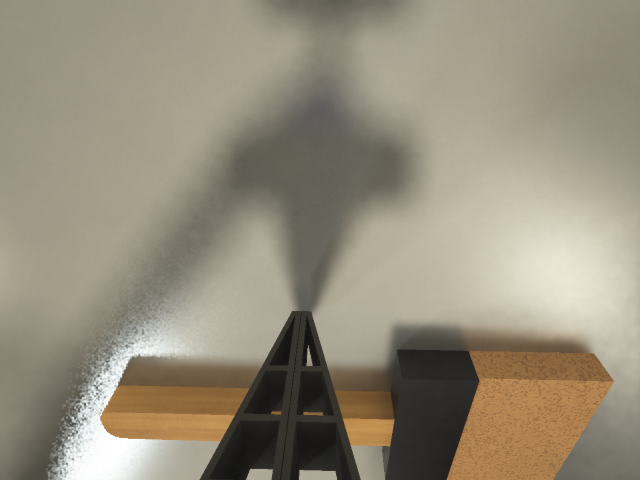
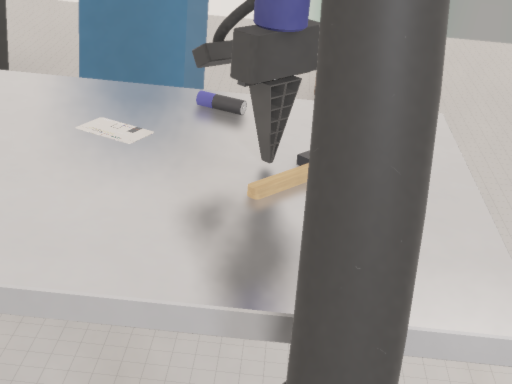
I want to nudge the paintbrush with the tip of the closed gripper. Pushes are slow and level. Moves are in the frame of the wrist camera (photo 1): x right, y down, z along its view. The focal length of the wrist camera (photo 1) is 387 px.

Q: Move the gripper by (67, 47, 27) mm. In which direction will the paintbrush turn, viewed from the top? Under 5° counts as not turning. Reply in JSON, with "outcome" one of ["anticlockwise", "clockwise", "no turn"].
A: {"outcome": "clockwise"}
